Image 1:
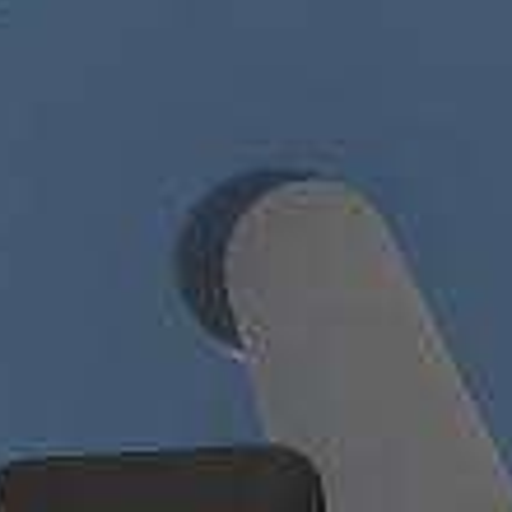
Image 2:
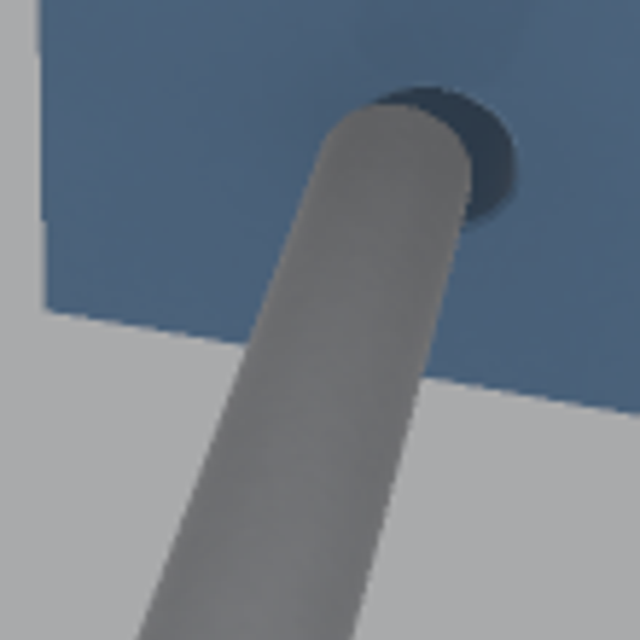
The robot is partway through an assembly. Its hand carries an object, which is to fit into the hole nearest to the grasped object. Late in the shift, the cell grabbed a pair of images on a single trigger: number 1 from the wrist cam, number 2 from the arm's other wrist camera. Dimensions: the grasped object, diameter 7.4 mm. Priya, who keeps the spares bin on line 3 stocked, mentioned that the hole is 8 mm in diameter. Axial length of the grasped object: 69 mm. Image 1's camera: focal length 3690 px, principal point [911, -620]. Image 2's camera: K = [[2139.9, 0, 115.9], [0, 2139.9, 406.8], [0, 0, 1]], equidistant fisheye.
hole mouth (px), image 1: [270, 264]
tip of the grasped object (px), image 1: [308, 263]
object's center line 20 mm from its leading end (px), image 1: [351, 377]
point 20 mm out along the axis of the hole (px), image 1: [297, 347]
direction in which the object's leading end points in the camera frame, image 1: [-0.24, 0.01, 0.97]
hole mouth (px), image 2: [432, 161]
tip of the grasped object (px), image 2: [395, 171]
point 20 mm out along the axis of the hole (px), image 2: [363, 439]
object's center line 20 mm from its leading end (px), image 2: [313, 429]
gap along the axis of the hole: 1.3 mm
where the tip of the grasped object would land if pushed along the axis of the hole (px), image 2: [399, 156]
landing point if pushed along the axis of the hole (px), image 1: [307, 259]
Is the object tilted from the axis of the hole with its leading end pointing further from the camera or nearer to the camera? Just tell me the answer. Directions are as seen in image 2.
further
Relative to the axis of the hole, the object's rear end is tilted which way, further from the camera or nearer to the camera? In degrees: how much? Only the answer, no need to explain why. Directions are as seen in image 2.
nearer, 3°
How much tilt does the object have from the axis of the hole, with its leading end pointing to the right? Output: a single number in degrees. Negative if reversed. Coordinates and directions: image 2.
1
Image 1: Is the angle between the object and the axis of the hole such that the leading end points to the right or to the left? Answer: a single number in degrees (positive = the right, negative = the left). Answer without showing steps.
-1
